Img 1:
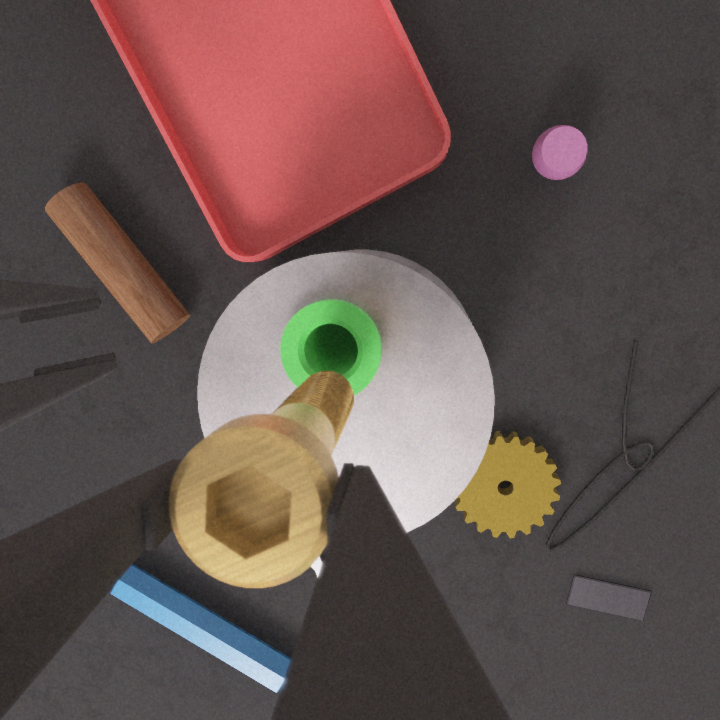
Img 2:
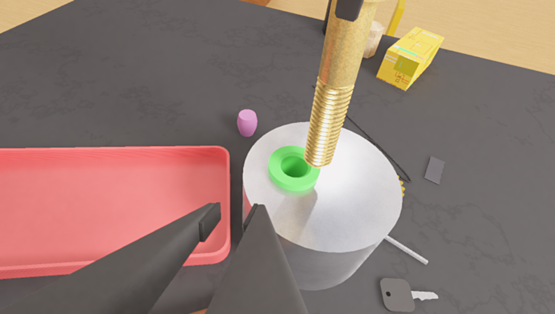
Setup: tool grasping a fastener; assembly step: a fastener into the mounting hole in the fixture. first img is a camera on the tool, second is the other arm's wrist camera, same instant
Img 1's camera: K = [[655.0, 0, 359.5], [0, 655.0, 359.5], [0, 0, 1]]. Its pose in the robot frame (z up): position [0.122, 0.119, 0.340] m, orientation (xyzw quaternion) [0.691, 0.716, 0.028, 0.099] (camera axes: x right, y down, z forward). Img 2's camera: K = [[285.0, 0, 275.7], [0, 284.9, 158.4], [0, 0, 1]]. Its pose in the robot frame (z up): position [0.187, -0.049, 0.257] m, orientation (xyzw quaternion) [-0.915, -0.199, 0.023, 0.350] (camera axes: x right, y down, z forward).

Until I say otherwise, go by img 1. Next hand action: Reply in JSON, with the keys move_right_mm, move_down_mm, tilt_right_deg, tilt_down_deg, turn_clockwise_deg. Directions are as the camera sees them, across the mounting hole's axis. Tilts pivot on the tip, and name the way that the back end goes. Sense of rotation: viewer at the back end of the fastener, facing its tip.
{"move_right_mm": -0.9, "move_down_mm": -14.3, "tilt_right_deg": -2, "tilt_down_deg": 3, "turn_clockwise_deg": 0}
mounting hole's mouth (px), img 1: x=330, y=351
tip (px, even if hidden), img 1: x=327, y=397
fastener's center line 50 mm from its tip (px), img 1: x=305, y=428
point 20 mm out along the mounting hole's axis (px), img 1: x=321, y=361
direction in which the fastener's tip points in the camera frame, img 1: [0.07, -0.12, 0.99]
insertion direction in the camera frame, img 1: [0.10, -0.18, 0.98]
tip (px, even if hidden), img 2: x=317, y=158
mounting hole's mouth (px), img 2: x=294, y=164
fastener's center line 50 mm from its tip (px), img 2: x=332, y=96
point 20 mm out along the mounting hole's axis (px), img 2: x=299, y=145
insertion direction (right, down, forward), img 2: [-0.10, 0.65, 0.75]
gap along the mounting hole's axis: 1.34 cm
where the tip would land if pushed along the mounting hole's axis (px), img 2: x=313, y=170
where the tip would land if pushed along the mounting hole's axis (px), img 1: x=332, y=388
